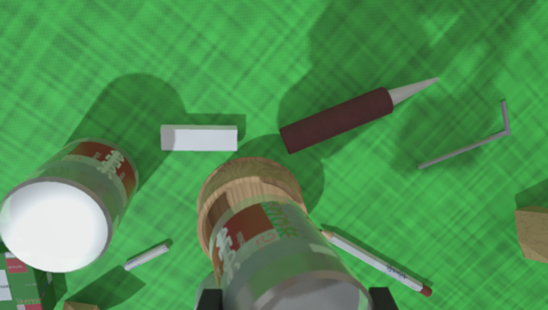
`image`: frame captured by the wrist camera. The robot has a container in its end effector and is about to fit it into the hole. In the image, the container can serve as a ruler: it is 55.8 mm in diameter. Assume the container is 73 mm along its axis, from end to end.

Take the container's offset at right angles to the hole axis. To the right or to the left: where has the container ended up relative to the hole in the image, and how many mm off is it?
To the right, 3.0 mm
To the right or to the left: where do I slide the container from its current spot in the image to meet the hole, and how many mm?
To the left, 3.0 mm
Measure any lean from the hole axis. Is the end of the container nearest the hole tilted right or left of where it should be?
left
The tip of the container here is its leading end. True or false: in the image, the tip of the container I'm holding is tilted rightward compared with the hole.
False
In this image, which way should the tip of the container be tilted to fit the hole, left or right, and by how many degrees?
Right, 9 degrees
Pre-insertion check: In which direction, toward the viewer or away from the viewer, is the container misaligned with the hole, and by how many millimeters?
Toward the viewer, 17.8 mm
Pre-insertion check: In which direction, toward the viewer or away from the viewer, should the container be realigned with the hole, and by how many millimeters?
Away from the viewer, 17.8 mm
